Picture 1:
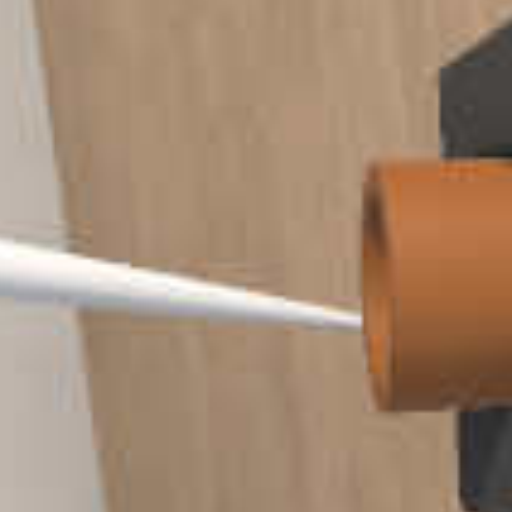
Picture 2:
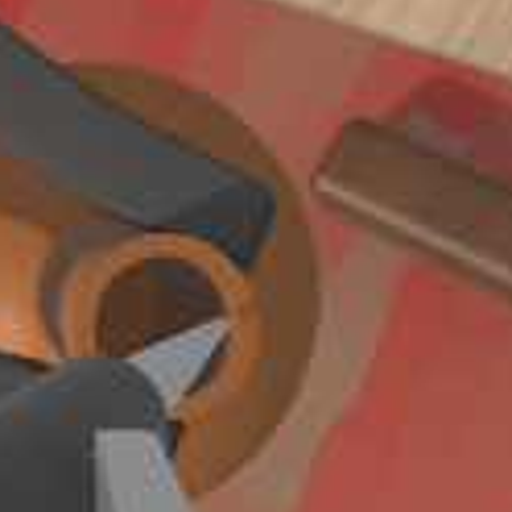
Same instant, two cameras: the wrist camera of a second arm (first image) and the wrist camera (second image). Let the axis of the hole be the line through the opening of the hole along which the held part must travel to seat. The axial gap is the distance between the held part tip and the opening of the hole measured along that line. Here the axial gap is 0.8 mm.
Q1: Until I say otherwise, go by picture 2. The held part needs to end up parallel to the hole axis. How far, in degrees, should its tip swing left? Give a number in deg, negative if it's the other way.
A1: +18
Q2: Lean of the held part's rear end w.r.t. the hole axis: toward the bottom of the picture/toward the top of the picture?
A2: Down
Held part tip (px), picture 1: (357, 323)
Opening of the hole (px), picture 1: (375, 287)
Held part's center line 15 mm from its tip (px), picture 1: (149, 292)
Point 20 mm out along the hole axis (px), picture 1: (71, 300)
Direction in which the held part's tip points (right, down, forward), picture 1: [0.88, 0.18, 0.44]
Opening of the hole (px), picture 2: (165, 327)
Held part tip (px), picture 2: (222, 323)
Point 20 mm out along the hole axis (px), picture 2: (200, 343)
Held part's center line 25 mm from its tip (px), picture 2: (175, 362)
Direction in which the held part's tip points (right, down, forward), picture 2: [0.31, -0.07, 0.95]
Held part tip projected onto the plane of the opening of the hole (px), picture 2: (220, 323)
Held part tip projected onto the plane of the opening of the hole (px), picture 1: (368, 323)
